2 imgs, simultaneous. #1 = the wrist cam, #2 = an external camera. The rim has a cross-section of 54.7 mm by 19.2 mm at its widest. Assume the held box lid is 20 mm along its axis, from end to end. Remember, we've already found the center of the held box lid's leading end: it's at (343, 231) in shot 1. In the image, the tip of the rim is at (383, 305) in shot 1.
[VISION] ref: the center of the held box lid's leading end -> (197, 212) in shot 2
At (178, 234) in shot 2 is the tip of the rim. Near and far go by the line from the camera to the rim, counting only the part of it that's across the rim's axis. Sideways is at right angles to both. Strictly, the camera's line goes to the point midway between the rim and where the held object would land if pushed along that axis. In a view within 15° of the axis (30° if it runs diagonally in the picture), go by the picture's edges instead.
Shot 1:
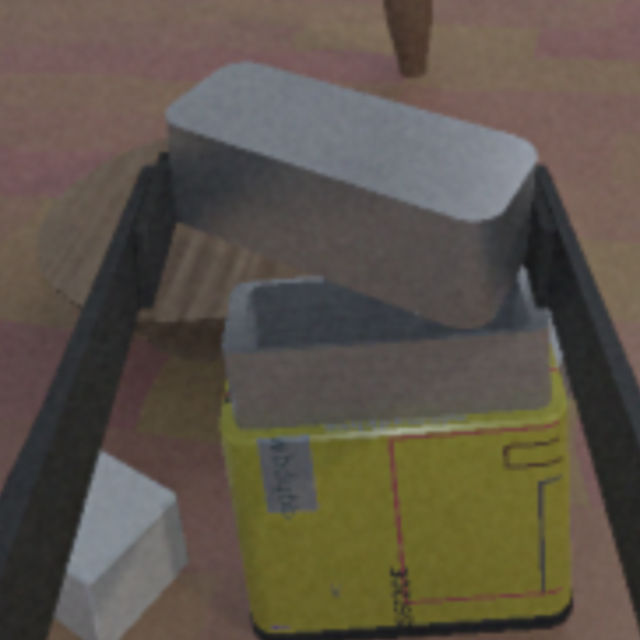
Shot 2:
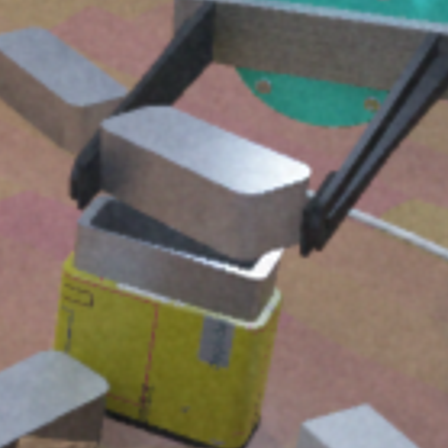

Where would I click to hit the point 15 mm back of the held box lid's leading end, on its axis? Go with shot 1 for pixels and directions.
(345, 158)
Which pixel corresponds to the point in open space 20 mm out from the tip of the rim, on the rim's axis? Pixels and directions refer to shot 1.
(374, 204)
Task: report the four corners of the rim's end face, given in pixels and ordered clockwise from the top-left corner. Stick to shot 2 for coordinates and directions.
(99, 193), (284, 246), (262, 279), (74, 223)
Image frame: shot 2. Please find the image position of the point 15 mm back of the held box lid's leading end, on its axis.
(200, 164)
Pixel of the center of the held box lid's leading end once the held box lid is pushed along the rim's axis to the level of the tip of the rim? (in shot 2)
(192, 248)
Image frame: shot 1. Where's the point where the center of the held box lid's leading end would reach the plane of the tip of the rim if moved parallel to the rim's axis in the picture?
(350, 291)
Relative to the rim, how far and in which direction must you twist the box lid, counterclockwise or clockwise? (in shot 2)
Twist it 29° counterclockwise.
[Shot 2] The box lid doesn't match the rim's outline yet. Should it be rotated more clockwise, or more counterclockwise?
It should be rotated more counterclockwise.
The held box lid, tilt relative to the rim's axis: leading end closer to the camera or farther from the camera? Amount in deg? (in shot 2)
6 degrees closer
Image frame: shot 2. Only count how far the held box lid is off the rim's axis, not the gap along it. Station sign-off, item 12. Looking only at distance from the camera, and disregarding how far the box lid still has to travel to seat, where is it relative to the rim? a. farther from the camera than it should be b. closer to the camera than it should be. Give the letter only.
b
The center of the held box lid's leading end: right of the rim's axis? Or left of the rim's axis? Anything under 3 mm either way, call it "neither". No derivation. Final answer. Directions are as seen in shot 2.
right
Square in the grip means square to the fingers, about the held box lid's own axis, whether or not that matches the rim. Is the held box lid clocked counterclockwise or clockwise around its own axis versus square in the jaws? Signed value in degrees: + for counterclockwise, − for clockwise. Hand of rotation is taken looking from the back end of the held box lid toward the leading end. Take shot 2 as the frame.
-28
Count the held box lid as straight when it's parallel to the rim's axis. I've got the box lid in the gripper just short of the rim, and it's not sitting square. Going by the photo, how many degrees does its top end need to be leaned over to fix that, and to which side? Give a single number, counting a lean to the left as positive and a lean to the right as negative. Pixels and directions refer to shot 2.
-5°
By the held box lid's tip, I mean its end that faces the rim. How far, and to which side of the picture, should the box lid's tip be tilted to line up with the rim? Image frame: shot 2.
5° to the left
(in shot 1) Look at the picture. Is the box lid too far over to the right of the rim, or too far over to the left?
left
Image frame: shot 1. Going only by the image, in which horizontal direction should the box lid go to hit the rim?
Rightward
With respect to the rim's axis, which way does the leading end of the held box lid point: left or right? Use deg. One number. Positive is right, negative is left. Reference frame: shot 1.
-6
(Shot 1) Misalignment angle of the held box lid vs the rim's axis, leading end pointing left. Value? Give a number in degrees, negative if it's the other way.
6
